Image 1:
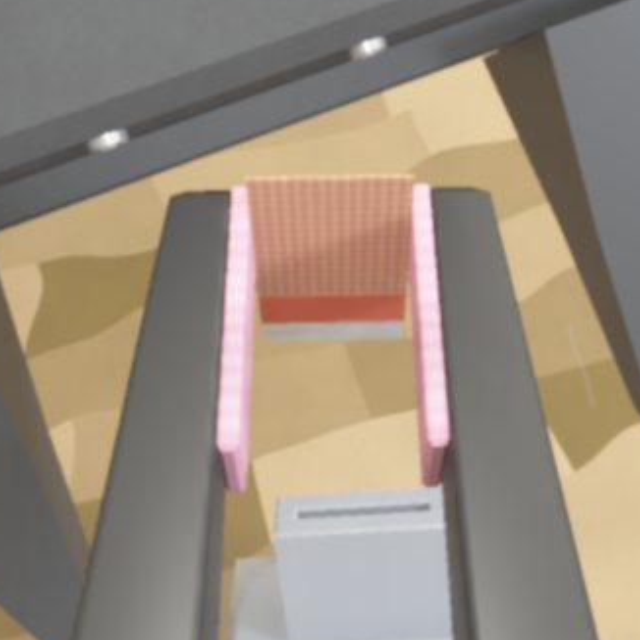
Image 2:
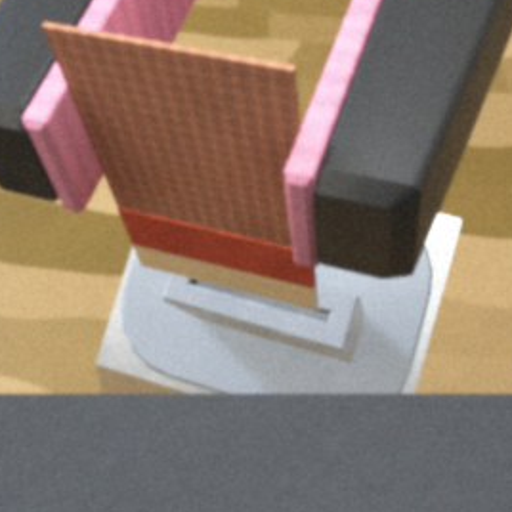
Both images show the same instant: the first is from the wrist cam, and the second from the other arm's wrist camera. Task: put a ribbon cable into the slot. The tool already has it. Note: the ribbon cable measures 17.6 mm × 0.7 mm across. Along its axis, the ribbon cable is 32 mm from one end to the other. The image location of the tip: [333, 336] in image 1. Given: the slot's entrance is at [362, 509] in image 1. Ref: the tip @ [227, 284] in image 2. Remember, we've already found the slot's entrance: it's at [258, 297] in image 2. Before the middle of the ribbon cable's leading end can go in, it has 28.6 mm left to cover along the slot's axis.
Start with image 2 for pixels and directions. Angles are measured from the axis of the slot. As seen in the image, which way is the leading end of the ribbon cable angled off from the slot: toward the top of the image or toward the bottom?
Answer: bottom
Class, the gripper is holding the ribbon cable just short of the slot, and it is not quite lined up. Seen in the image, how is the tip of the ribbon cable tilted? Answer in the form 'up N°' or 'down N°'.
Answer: down 20.5°
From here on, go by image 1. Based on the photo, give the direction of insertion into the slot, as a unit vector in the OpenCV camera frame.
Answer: [0.06, 0.87, 0.48]
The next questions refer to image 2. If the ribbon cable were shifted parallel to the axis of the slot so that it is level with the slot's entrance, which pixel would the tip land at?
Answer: [267, 317]
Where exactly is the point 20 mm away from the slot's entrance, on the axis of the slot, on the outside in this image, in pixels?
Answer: [230, 272]
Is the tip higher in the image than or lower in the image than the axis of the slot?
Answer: lower
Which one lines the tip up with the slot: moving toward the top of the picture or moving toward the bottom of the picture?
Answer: up
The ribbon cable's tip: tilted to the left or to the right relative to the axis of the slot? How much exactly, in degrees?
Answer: 2.0° left
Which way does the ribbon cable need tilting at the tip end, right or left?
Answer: Right
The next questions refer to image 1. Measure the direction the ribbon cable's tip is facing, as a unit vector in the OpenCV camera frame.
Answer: [-0.02, 0.65, 0.76]
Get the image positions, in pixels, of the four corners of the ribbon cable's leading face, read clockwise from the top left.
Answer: [263, 336], [402, 333], [402, 337], [263, 340]
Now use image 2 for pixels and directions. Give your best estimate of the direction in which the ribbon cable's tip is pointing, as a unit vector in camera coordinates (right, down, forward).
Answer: [0.13, 0.52, 0.85]
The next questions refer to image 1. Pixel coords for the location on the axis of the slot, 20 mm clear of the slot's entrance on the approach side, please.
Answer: [352, 398]
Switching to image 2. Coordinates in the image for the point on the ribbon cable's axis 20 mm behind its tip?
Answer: [193, 156]
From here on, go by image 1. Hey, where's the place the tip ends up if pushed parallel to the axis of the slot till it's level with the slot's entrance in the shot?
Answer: [349, 498]
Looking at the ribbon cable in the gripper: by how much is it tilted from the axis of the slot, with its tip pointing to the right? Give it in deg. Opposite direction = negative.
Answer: -2.5
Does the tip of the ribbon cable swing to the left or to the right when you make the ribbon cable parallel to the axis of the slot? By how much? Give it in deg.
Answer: 2.5° right
